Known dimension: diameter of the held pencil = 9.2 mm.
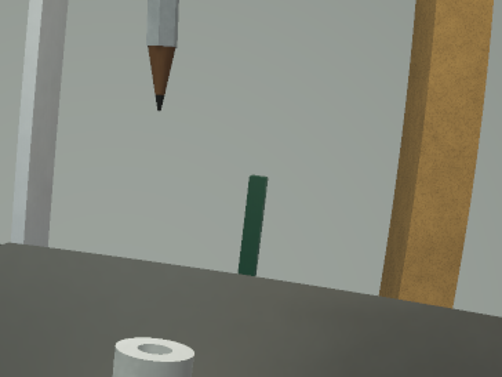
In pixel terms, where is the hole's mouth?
[154, 349]
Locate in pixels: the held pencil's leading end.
[159, 110]
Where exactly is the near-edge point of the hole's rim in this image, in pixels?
[154, 354]
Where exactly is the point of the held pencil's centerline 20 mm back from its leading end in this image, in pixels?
[161, 41]
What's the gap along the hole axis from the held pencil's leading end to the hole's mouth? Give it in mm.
69.0 mm
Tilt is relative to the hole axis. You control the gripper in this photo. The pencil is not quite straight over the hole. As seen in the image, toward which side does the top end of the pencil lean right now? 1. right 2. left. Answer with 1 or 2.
2
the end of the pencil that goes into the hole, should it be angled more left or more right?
left
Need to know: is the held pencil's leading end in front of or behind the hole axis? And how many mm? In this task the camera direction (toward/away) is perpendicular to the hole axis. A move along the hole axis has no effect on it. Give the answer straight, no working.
2.0 mm behind
